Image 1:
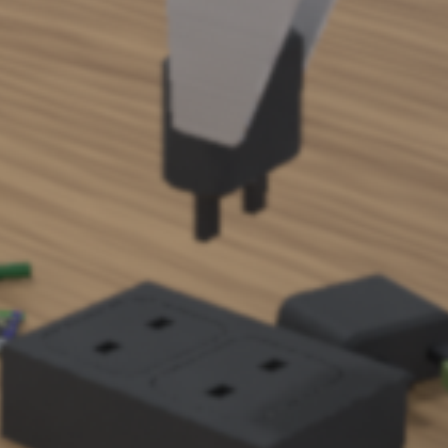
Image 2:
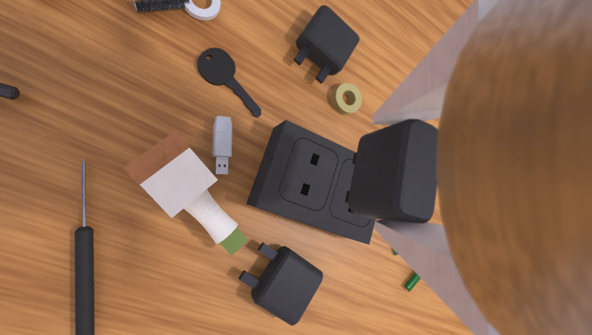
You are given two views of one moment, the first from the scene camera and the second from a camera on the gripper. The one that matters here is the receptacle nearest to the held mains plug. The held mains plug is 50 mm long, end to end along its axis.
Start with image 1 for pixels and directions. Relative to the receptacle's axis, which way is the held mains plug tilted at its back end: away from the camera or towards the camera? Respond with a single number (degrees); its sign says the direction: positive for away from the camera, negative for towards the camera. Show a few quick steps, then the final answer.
If it were straight, the held mains plug would be seen about 68° from end-on
It's seen about 66° from end-on
Its back end leans 68 - 66 = 2° towards the camera, so its tip points away from the camera
Answer: -2
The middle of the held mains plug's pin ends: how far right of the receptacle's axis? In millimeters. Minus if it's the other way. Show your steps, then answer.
Tip at (230, 225), receptacle at (246, 378)
Gap along the axis ≈ 40.8 mm
Pushed straight in, it lands at (227, 367)
Its miss has a component of 20.2 px left
Scale that way ≈ 3.8 px/mm
Offset = 20.2 / 3.8 = 5.3 mm
Answer: -5.3
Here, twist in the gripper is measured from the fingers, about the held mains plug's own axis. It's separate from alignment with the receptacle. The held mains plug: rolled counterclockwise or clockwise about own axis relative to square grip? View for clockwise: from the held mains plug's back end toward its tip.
clockwise
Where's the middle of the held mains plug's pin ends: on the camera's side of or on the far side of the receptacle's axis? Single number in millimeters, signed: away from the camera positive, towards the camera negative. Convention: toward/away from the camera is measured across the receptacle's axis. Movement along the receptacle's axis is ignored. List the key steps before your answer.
Image 1: tip at (230, 225), receptacle at (246, 378)
Image 2: tip at (352, 178), receptacle at (310, 174)
Let g be the gap along the axis, d the offset away from image 1's camera, and s the offset to the right in image 1
s ≈ -5.3 mm
In image 1 it looks 39.4 mm out along the axis: 0.91 g + 0.42 d = 39.4
In image 2 it looks 4.5 mm across the axis (down is positive): 0.98 d + 0.22 s = 4.5
Solving: g = 40.6 mm, d = 5.8 mm
Answer: 5.8
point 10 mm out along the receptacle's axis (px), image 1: (247, 343)
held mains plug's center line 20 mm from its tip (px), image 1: (232, 154)
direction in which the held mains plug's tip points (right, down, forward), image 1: [0.02, 0.94, 0.35]
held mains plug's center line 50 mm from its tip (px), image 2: (421, 169)
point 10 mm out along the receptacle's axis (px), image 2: (316, 173)
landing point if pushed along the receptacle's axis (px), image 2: (319, 179)
